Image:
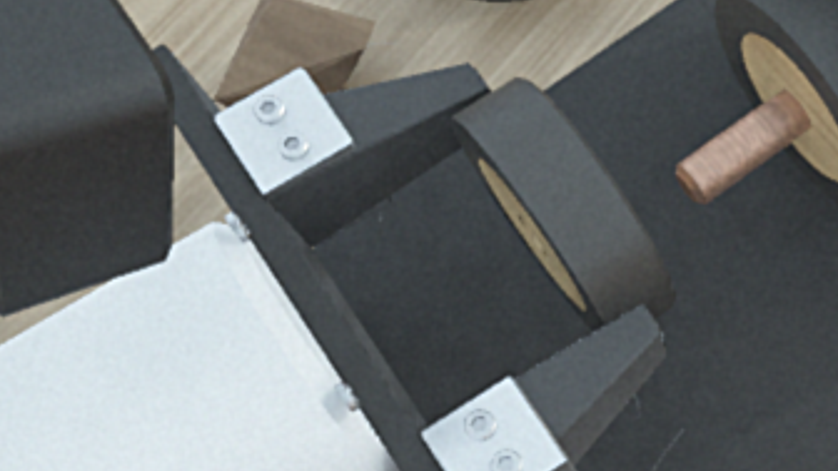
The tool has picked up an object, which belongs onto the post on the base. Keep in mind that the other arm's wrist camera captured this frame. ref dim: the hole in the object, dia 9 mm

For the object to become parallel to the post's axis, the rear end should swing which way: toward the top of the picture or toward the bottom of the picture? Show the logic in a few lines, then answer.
Leading end at (598, 192)
10 mm back along its center line: (551, 223)
If it were straight, that would be at (552, 224)
The difference has a component of 1.7 px toward the top of the picture
At about 5.69 px/mm, that's 1.7 / 5.69 = 0.3 mm
Its rear end leans asin(0.3 / 10) = 2° that way, so its leading end points toward the bottom of the picture
Final answer: down
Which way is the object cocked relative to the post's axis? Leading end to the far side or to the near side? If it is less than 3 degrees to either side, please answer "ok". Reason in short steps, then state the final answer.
If it were straight, the object would be seen about 82° from end-on
It's seen about 82° from end-on
Its rear end leans 82 - 82 = 0°
Final answer: ok
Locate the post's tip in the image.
(686, 188)
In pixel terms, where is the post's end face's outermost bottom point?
(695, 202)
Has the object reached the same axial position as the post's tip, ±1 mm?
no
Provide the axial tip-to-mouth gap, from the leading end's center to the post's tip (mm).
12.9
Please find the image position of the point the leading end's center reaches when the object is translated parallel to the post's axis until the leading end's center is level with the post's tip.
(655, 152)
